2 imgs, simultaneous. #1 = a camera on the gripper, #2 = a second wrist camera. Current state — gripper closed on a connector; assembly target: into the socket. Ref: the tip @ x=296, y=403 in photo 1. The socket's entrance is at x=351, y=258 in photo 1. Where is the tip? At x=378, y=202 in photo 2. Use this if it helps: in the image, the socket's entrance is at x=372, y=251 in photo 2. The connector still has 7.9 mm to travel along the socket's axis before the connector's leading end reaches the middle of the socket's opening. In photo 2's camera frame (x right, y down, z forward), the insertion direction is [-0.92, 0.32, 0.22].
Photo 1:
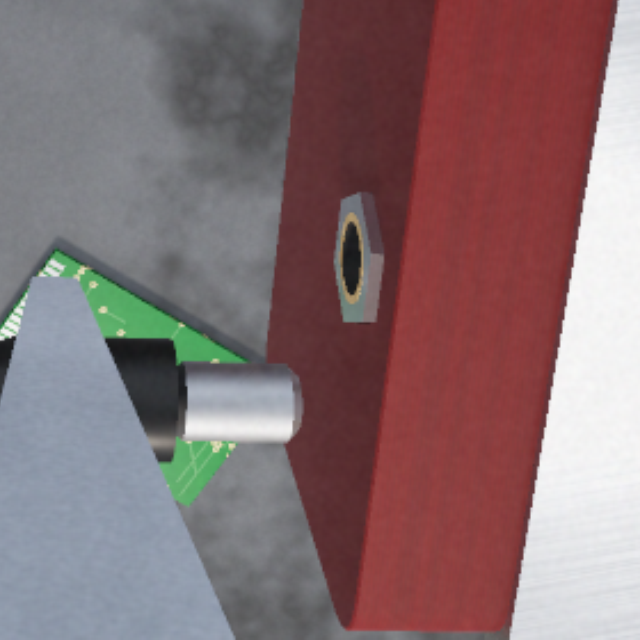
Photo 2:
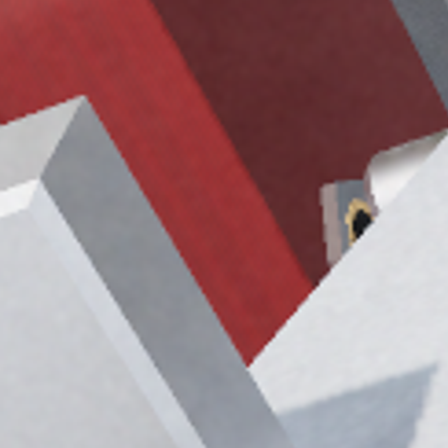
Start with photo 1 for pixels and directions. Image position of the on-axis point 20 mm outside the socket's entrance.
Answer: x=183, y=252

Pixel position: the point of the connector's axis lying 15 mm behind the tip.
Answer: x=161, y=400

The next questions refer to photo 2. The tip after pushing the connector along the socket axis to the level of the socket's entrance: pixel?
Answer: x=299, y=229

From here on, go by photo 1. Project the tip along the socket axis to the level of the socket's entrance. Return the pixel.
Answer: x=367, y=404

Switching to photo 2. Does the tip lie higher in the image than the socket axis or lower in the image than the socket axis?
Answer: Higher

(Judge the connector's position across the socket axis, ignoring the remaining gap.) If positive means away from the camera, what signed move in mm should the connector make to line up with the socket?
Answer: +17 mm

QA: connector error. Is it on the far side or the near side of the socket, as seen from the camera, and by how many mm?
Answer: Near side, 17 mm
